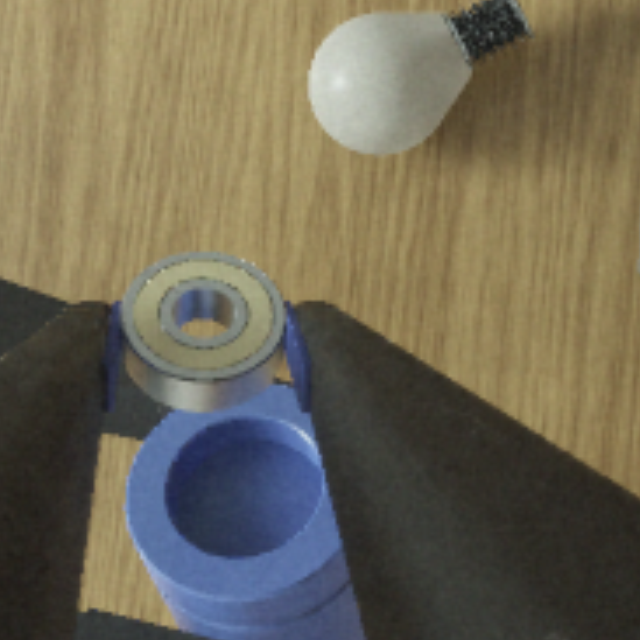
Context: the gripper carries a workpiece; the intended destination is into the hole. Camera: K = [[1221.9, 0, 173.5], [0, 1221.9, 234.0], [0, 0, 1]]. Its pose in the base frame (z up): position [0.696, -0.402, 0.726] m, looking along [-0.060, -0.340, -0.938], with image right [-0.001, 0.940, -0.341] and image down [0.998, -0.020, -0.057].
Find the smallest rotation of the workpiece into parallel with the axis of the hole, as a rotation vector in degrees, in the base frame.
[10, 3, 8]
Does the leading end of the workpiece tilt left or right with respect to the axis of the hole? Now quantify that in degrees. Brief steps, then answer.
Leading end at (202, 343)
10 mm back along its center line: (204, 284)
If it were straight, that would be at (181, 286)
The difference has a component of 21.5 px right
At about 9.78 px/mm, that's 21.5 / 9.78 = 2.2 mm
Its rear end leans asin(2.2 / 10) = 13° that way, so its leading end points left
=> Left, 13°
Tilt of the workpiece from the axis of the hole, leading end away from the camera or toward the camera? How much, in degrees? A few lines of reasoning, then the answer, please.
Leading end at (202, 343)
10 mm back along its center line: (204, 284)
If it were straight, that would be at (181, 286)
The difference has a component of 4.8 px toward the camera
At about 7.35 px/mm, that's 4.8 / 7.35 = 0.7 mm
Its rear end leans asin(0.7 / 10) = 4° that way, so its leading end points away from the camera
=> Away, 4°
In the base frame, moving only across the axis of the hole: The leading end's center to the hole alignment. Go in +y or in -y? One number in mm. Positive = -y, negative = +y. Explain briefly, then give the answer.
Move right ≈ -1.1 mm, along [-0.34, 0.89, -0.31]
Move away from the camera ≈ -6.5 mm, along [-0.71, -0.46, -0.53]
y: -1.1 × 0.89 + -6.5 × -0.46 = 2.0 mm
=> -2.0
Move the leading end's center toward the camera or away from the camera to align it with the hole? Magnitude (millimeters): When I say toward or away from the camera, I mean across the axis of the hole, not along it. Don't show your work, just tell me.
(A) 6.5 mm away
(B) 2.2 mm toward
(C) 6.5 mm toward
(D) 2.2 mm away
C
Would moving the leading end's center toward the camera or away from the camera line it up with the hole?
Toward
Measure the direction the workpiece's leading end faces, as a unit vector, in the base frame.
[0.62, -0.27, -0.74]
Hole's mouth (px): (243, 483)
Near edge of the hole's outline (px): (268, 550)
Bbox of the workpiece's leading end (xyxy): [121, 281, 284, 411]
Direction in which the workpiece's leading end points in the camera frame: [0.00, 0.67, 0.74]
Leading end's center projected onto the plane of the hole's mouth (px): (235, 436)
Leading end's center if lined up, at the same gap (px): (210, 392)
